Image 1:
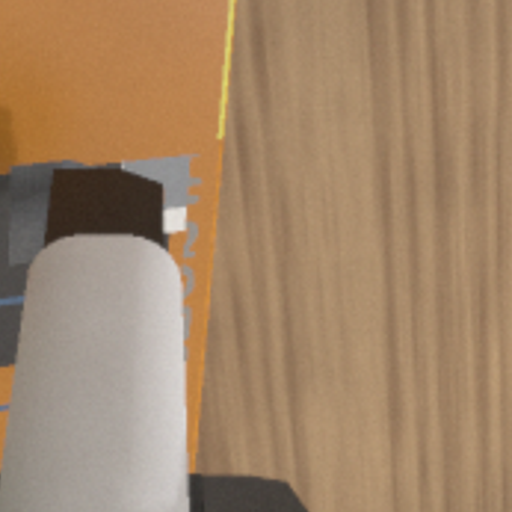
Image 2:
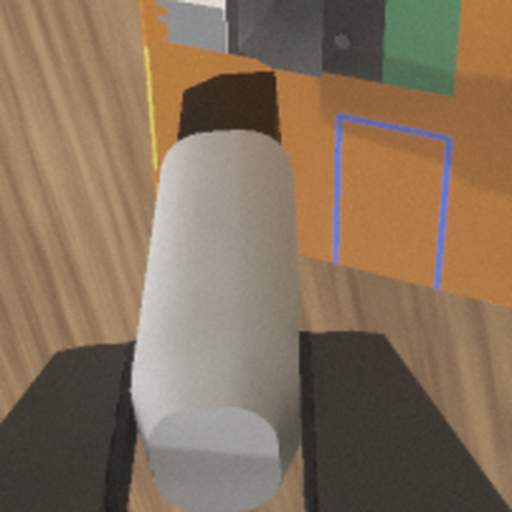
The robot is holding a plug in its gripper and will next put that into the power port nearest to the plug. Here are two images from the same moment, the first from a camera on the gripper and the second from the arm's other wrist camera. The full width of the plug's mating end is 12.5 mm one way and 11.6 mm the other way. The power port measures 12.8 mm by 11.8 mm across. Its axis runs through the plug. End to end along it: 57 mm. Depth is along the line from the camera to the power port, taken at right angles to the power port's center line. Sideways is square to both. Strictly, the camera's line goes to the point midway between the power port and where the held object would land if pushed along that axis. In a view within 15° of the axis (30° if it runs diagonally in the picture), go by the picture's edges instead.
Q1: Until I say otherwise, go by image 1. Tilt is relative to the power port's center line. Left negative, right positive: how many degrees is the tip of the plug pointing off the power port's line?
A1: 19.6°
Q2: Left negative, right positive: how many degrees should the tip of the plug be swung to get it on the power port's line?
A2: -19.6°
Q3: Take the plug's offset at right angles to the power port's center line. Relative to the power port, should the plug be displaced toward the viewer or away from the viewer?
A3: Away from the viewer
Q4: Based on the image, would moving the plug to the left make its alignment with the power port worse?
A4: No
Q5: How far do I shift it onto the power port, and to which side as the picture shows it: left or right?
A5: 4 mm to the left
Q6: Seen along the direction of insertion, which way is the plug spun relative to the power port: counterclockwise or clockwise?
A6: It's spun counterclockwise.
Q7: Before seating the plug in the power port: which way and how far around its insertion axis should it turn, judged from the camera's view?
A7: clockwise 4.7°
